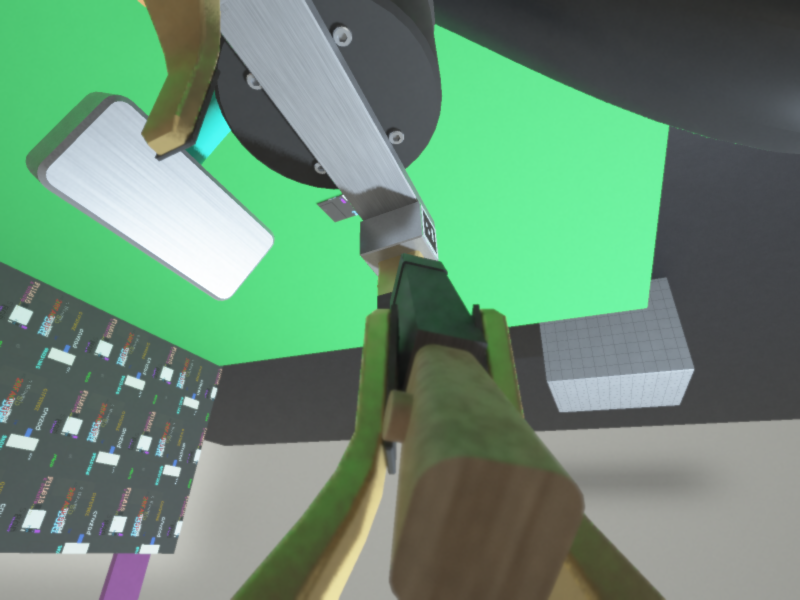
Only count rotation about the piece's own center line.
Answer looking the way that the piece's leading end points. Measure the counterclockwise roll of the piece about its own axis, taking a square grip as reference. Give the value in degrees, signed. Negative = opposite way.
-14

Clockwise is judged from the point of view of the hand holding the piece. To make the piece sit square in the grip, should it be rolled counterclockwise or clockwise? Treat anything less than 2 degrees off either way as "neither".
counterclockwise
